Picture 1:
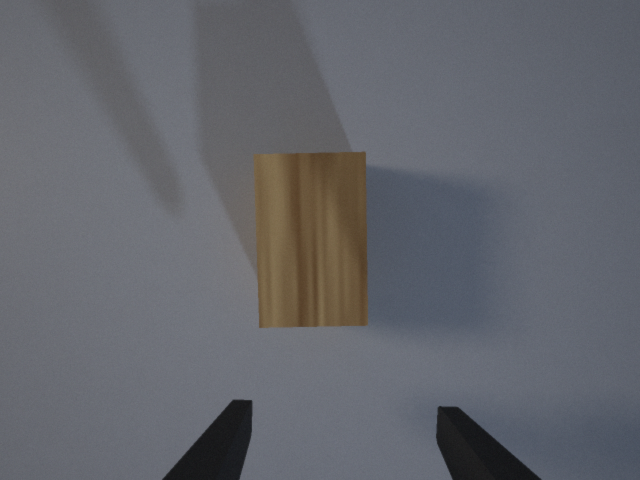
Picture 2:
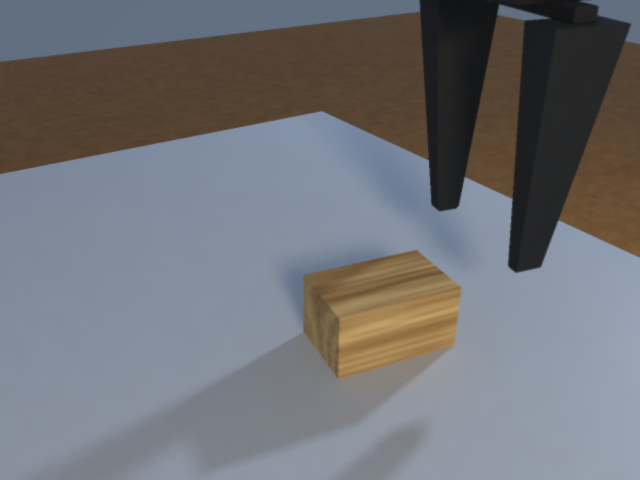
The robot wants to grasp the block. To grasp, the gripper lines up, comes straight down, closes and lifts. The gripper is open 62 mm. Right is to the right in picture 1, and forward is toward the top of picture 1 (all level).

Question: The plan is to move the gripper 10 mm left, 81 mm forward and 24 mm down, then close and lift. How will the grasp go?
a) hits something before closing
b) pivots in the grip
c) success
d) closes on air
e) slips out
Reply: c
